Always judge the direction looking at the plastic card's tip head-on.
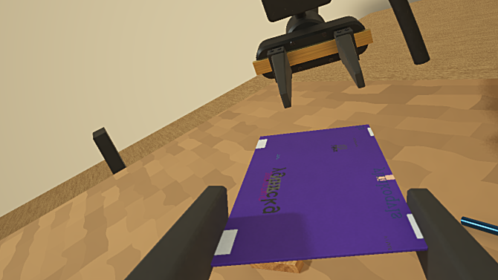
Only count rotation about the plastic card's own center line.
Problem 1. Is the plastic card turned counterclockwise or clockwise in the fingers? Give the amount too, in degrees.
clockwise, 7°
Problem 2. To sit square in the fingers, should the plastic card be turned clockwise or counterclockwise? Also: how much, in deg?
counterclockwise, 7°
